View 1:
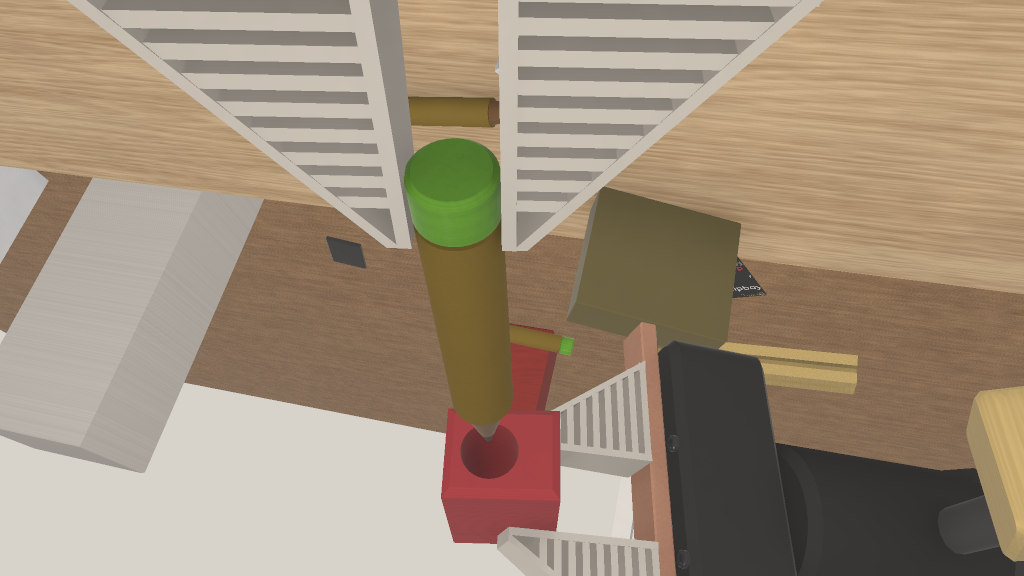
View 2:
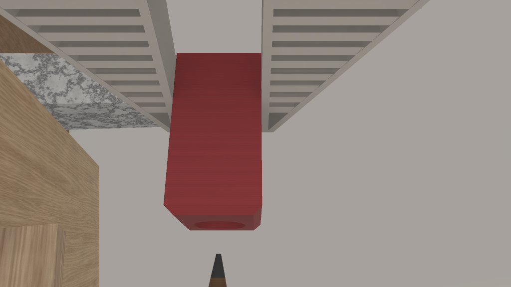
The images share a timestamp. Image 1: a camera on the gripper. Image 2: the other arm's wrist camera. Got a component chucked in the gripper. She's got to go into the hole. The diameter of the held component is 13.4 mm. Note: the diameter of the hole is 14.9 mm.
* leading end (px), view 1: [488, 438]
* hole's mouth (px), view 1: [489, 450]
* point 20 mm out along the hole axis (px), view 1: [486, 419]
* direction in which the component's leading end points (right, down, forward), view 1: [0.03, 0.54, 0.84]
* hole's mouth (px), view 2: [219, 225]
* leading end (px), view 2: [218, 253]
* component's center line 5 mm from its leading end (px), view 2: [218, 273]
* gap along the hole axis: 7.8 mm
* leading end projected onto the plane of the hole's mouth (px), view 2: [219, 225]
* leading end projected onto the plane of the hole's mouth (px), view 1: [489, 450]
